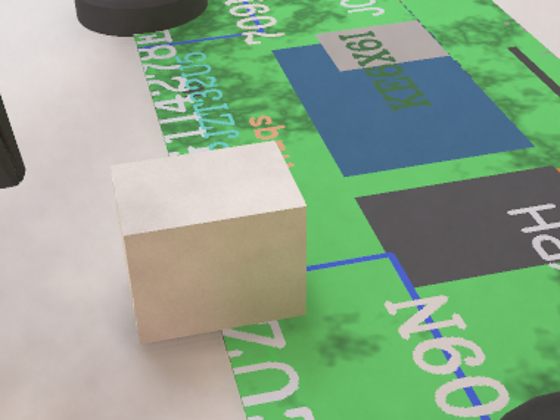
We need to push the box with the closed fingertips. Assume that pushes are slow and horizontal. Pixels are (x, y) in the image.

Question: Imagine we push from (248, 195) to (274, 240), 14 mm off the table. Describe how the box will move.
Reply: It slides, and turns clockwise by about 25° (seen from above).

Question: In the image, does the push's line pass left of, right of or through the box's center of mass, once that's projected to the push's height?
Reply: Right of it

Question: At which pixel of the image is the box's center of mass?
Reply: (208, 240)

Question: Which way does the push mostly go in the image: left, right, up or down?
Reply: down
